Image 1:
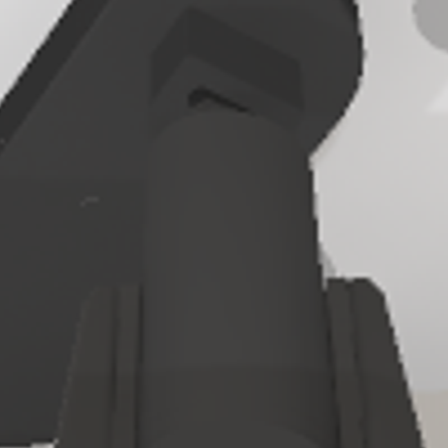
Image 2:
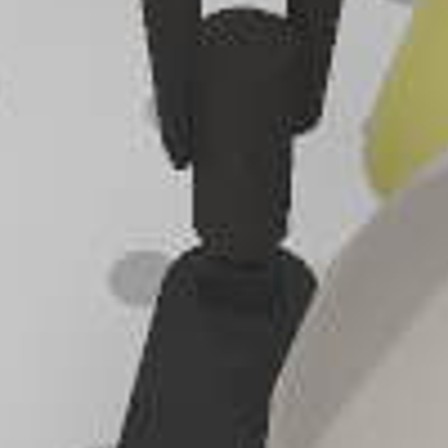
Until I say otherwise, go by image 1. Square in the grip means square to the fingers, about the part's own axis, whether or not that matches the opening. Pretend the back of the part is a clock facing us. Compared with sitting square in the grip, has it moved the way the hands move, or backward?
It has moved the way the hands move, 30°.
